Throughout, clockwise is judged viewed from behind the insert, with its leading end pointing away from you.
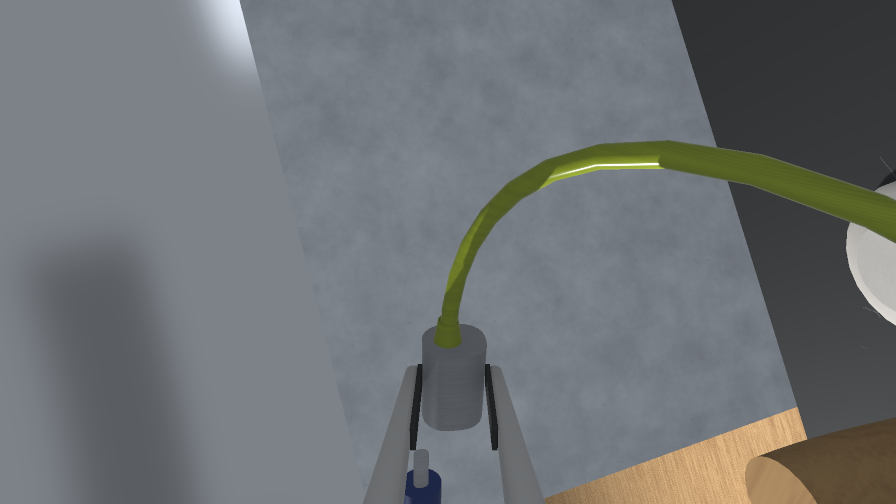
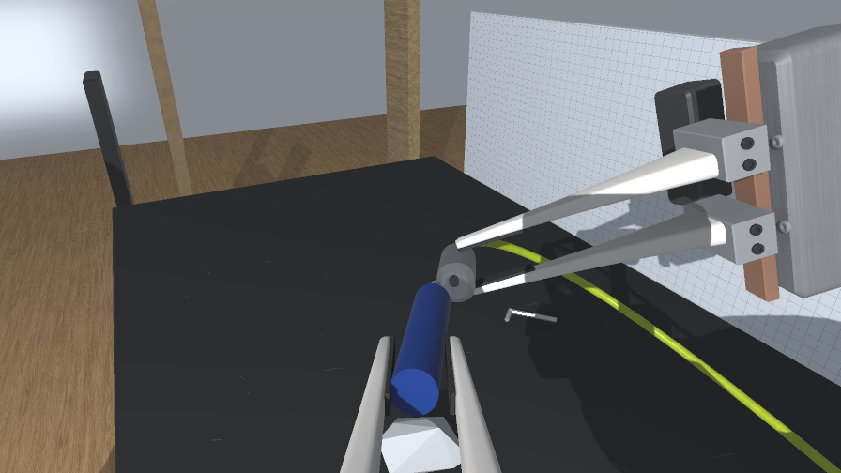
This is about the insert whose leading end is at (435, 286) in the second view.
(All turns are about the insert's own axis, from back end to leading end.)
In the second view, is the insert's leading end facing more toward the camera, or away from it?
Away
